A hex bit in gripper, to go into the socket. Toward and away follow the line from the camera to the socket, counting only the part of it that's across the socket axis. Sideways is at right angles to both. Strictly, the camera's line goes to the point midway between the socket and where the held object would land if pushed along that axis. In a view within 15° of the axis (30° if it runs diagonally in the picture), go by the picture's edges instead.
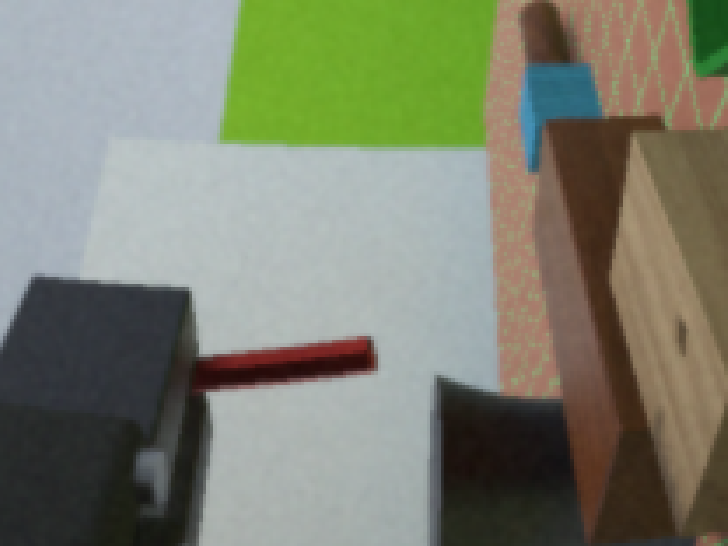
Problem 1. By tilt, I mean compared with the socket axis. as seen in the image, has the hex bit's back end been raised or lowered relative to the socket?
it's been lowered.

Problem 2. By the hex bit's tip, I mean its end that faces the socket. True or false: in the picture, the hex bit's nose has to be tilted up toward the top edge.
False

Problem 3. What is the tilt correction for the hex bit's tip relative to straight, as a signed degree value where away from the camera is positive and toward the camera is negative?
+8.1°

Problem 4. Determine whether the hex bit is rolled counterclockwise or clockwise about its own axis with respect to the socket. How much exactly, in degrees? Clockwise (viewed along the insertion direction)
Can't tell exactly from this view: probably between 11.0° clockwise and 30.0° counterclockwise. I'd look again from closer, or from another side.

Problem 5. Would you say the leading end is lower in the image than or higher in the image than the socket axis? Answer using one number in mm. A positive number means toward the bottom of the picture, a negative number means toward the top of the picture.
0.5

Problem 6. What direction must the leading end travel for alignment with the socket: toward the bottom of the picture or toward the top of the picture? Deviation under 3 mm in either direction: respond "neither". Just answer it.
neither

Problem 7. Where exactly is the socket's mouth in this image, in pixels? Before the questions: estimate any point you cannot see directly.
(679, 337)

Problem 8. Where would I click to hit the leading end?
(374, 353)

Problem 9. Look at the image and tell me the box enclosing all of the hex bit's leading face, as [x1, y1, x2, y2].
[370, 335, 378, 372]

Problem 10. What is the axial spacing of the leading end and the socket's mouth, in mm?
34.2 mm

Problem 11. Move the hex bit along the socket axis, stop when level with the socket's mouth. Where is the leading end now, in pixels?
(679, 341)
